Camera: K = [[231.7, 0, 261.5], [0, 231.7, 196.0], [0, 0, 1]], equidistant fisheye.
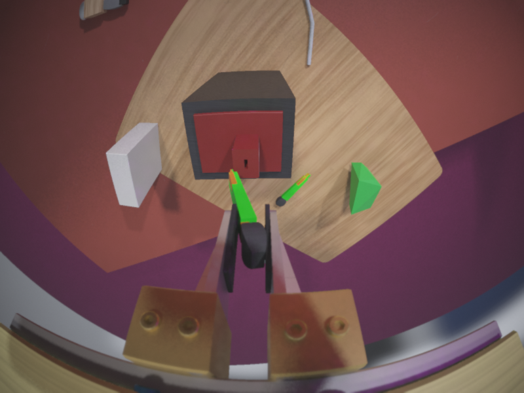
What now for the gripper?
Swing the held component's back end 12 degrees left and 11 degrees to the far side, pivoting on its leading end. Twist it 5 degrees counterclockwise, as seen from its back end. Move the held component 6 mm right and 6 mm to the near side. Then push it straight in.
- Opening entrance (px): (245, 164)
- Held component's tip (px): (231, 173)
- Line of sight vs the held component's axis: 24 degrees
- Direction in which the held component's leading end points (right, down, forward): [-0.23, -0.48, 0.85]
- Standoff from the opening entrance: 1 mm
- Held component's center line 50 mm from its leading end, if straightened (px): (216, 256)
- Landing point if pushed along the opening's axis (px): (231, 172)
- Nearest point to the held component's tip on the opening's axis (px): (245, 165)
